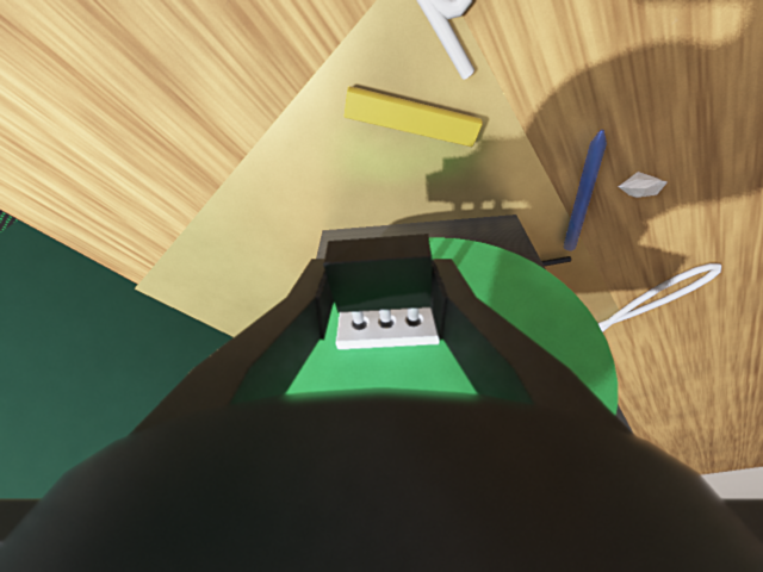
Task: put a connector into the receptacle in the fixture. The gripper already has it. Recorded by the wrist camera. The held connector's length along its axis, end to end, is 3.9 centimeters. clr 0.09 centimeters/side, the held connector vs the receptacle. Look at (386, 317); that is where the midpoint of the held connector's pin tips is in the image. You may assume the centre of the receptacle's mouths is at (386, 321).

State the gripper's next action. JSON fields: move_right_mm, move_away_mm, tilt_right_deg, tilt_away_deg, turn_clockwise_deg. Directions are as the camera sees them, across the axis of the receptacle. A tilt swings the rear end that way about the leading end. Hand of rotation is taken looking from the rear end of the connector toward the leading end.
{"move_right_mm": 0.0, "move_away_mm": -0.2, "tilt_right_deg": 0, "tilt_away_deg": 0, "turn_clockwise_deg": 0}
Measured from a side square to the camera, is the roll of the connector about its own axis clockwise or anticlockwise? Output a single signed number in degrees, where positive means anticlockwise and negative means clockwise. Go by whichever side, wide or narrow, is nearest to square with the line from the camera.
-5
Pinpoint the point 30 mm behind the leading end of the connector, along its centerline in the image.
(379, 267)
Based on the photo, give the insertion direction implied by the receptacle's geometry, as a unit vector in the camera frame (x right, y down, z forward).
[0.10, 0.70, 0.71]
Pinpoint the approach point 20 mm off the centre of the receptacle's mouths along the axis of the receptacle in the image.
(382, 290)
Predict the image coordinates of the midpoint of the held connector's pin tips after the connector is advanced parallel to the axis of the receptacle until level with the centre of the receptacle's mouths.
(386, 321)
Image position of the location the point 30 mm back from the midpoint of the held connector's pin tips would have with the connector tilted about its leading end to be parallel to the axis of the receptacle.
(379, 266)
